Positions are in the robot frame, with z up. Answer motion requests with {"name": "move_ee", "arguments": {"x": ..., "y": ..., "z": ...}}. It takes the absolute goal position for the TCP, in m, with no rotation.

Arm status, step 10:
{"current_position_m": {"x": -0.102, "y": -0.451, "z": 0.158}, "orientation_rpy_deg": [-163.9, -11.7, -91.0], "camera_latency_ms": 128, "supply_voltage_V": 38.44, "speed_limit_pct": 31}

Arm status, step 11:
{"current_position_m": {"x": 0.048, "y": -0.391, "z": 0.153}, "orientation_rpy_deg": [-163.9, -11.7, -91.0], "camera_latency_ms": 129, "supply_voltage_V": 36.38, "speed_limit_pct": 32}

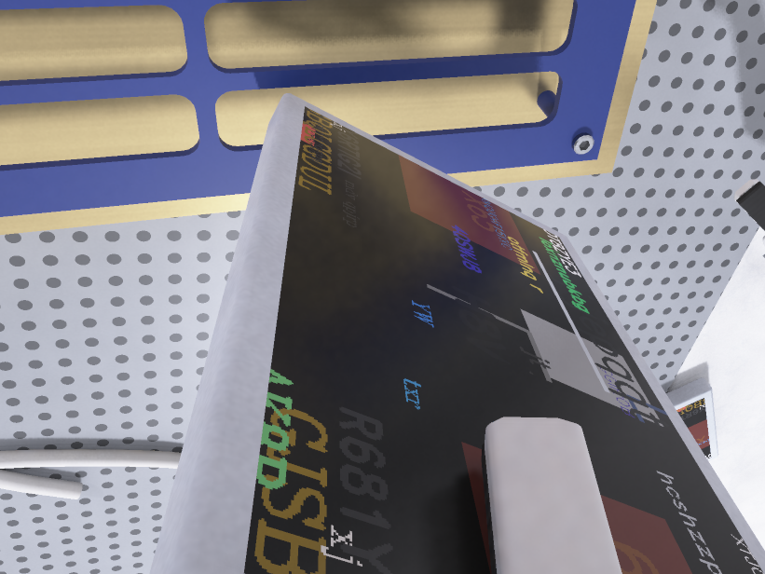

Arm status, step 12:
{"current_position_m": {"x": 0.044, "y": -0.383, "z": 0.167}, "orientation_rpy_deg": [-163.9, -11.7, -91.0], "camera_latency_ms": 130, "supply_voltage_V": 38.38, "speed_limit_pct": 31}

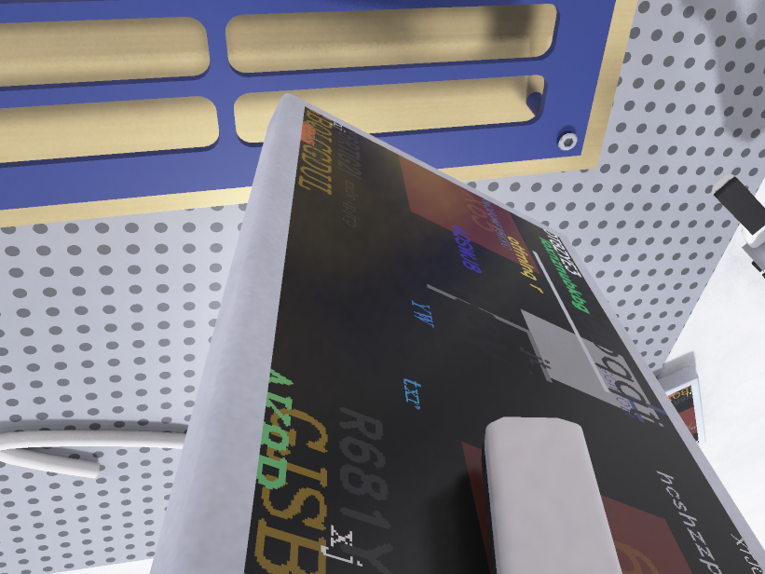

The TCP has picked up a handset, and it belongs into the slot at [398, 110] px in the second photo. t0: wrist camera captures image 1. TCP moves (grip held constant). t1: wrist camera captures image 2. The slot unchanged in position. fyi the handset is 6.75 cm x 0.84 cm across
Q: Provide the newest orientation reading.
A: [-163.9, -11.7, -91.0]
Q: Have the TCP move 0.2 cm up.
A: {"name": "move_ee", "arguments": {"x": 0.044, "y": -0.383, "z": 0.169}}
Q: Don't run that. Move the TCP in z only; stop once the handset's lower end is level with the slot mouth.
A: {"name": "move_ee", "arguments": {"x": 0.044, "y": -0.383, "z": 0.143}}
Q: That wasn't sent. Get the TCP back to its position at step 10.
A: {"name": "move_ee", "arguments": {"x": -0.102, "y": -0.451, "z": 0.158}}
